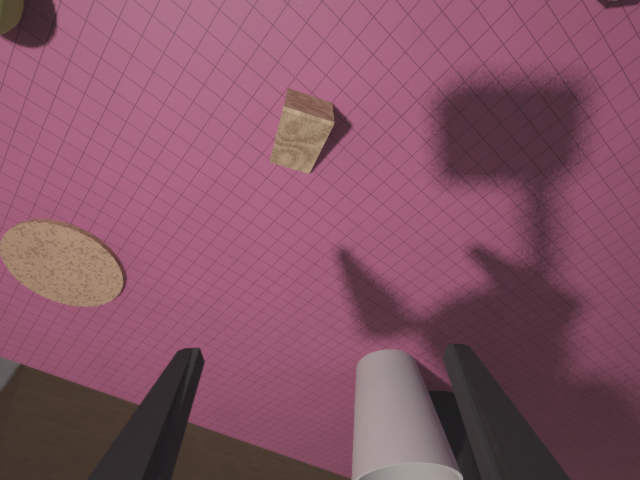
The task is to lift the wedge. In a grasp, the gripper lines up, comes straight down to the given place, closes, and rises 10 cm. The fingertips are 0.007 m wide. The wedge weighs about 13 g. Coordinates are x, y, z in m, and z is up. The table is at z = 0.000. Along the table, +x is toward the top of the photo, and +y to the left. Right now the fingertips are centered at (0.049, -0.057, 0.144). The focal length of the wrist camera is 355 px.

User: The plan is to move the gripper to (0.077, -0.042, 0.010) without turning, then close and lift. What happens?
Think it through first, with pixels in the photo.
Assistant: Open fingertips: (228, 117) and (359, 114)
Their height above the table: 0.010 m
Way in: clear.
The fingers overlap it by 0.023 m from their tips.
Width at the pads: 0.027 m
Once gripped, the pads press on it about 10° from head-on.
Weight: about 13 g
Center of mass: (301, 129), 0.009 m horizontally from the middle of where it's gripped
The pads can hold that.
Answer: It's held firmly, and lifts cleanly.

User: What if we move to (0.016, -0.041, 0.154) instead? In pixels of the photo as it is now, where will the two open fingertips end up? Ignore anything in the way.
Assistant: (168, 439) and (385, 436)

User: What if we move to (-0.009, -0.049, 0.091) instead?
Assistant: (237, 334) and (377, 332)
